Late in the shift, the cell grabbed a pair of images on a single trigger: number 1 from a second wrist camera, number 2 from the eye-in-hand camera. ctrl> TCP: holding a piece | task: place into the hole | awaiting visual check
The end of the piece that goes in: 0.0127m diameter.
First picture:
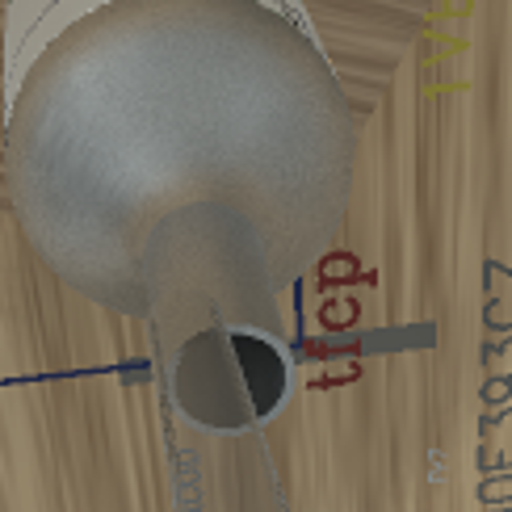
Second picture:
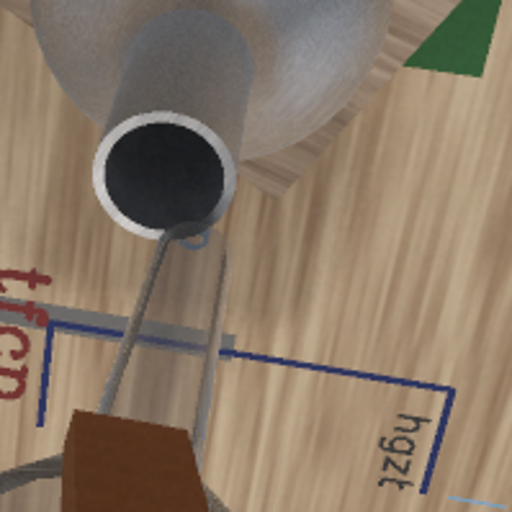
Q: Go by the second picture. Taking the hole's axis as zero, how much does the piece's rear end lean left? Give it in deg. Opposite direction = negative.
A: 2

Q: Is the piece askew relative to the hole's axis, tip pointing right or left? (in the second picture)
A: Right

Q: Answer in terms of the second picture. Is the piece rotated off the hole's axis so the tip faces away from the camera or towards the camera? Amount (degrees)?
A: 0°

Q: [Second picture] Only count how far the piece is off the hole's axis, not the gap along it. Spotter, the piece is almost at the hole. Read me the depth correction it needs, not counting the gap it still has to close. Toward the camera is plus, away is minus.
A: +10.1 mm

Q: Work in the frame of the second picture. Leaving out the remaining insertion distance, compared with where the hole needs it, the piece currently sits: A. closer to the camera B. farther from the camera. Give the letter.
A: B
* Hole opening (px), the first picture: [230, 381]
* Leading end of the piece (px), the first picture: [184, 322]
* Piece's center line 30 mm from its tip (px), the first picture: [218, 460]
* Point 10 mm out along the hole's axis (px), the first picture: [239, 424]
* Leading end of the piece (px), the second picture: [193, 256]
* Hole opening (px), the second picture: [163, 177]
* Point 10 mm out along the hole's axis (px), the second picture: [154, 215]
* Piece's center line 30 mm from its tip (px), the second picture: [160, 385]
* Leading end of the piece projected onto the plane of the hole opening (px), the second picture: [194, 255]
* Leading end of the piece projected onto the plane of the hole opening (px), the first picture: [183, 321]
